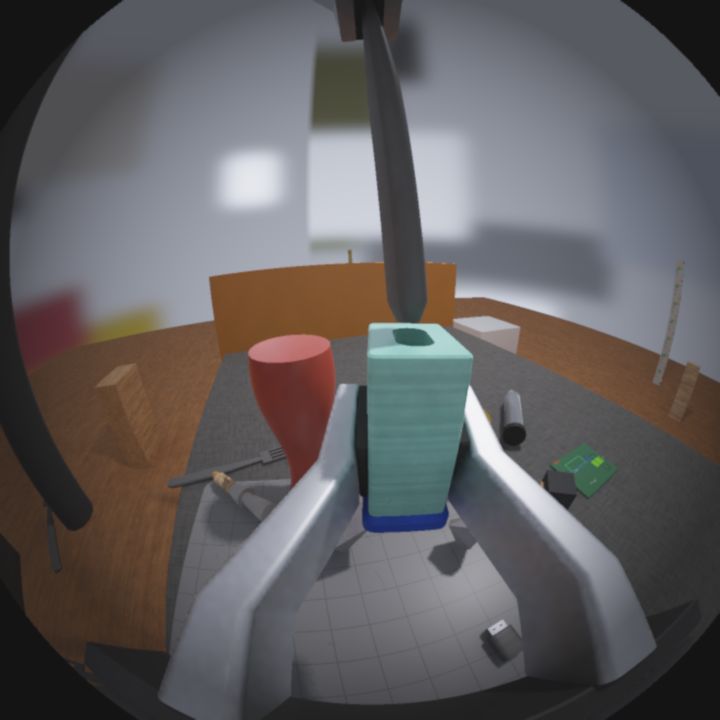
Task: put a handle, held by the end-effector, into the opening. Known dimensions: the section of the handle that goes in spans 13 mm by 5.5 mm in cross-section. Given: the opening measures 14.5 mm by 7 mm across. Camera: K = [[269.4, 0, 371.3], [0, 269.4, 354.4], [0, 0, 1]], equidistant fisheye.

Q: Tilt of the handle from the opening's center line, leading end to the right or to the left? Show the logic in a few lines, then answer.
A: Leading end at [407, 321]
50 mm back along its center line: [384, 103]
If it were straight, that would be at [405, 92]
The difference has a component of 22.4 px to the left
At about 4.7 px/mm, that's 22.4 / 4.7 = 4.8 mm
Its rear end leans asin(4.8 / 50) = 6° that way, so its leading end points to the right
So: Right
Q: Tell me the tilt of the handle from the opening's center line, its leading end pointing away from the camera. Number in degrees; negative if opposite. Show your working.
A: If it were straight, the handle would be seen about 79° from end-on
It's seen about 84° from end-on
Its rear end leans 84 - 79 = 5° further from the camera, so its leading end points nearer to the camera
So: -5
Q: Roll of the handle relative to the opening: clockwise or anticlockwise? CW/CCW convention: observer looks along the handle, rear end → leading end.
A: Anticlockwise
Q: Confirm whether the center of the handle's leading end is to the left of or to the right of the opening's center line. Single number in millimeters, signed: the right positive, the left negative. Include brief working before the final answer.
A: Leading end at [407, 321], opening at [412, 335]
Gap along the axis ≈ 2.4 mm
Pushed straight in, it lands at [407, 333]
Its miss has a component of 5.0 px to the left
Scale that way ≈ 5.16 px/mm
Offset = 5.0 / 5.16 = 1.0 mm
So: -1.0
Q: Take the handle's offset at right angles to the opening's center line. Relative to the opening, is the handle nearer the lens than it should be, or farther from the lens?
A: Farther
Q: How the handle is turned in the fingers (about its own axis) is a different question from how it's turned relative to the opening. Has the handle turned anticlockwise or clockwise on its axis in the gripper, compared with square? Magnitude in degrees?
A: Anticlockwise, 11°
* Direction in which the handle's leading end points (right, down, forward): [0.08, 0.97, 0.23]
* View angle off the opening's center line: 76°
